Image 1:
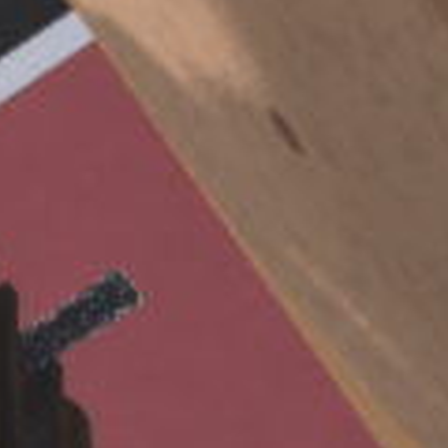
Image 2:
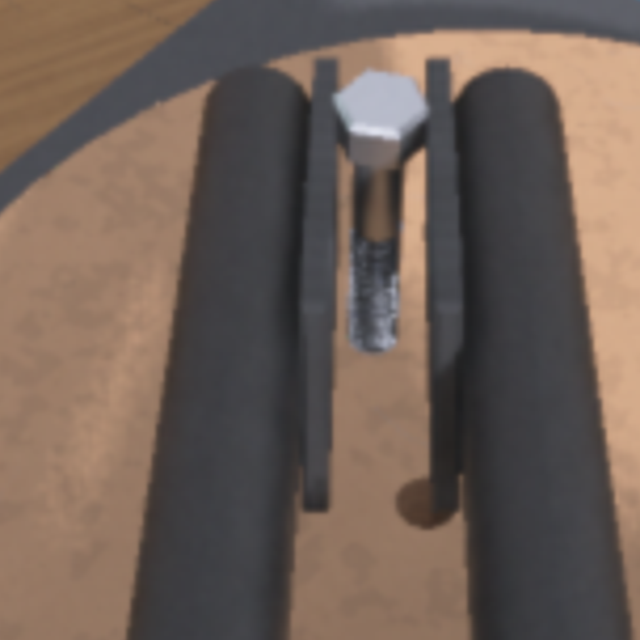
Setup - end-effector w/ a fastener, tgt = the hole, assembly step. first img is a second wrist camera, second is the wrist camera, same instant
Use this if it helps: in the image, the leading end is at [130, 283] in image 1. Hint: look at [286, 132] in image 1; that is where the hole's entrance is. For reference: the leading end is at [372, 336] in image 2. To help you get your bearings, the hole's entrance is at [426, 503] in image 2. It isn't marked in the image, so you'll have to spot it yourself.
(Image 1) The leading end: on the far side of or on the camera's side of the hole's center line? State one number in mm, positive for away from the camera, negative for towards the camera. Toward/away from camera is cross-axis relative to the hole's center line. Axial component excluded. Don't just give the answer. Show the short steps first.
Image 1: leading end at [130, 283], hole at [286, 132]
Image 2: leading end at [372, 336], hole at [426, 503]
Let g be the gap along the axis, d the offset away from image 1's camera, and s the offset downward in image 1
s ≈ 2.2 mm
In image 1 it looks 14.0 mm out along the axis: 0.98 g + 0.21 d = 14.0
In image 2 it looks 9.2 mm out along the axis: 0.59 g + 0.69 d - 0.42 s = 9.2
Solving: g = 13.6 mm, d = 3.0 mm
Final answer: 3.0
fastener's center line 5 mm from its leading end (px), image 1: [66, 326]
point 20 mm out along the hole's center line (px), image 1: [34, 308]
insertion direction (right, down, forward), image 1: [0.82, -0.55, 0.15]
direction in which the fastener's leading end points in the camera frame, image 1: [0.83, -0.53, 0.16]
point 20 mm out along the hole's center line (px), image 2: [433, 285]
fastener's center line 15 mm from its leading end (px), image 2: [379, 157]
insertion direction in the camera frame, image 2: [0.00, 0.75, 0.66]
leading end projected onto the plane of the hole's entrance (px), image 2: [370, 481]
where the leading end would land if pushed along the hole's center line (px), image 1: [298, 166]
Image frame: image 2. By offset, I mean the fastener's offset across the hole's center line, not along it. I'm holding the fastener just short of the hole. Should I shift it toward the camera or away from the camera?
I should shift it toward the camera.
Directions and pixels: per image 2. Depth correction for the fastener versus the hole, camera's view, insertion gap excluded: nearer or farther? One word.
nearer
